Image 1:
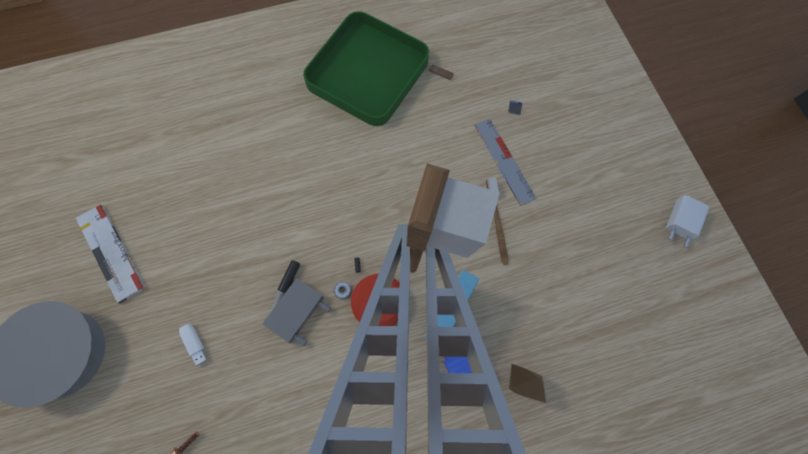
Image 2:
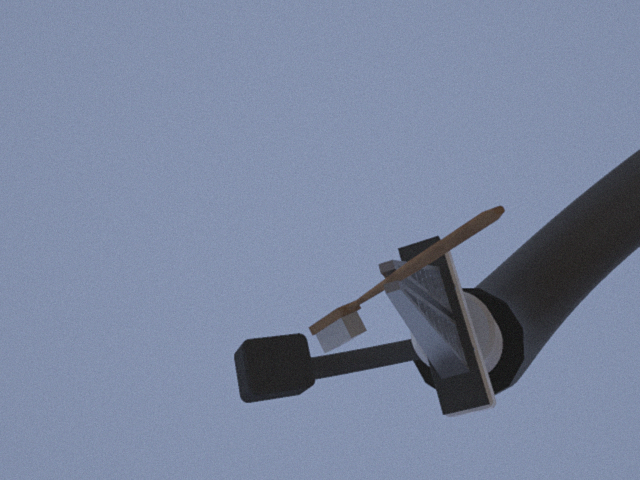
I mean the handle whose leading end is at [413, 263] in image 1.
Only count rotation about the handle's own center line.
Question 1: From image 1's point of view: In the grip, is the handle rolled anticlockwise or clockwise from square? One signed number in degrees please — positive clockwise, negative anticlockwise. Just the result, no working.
16

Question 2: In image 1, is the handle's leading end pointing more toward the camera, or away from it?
away

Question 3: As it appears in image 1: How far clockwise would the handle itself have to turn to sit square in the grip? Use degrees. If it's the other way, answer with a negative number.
-16

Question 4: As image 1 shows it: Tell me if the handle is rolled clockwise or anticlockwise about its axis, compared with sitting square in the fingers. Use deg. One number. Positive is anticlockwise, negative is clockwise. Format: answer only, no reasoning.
-16

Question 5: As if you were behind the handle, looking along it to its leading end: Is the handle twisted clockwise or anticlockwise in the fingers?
clockwise
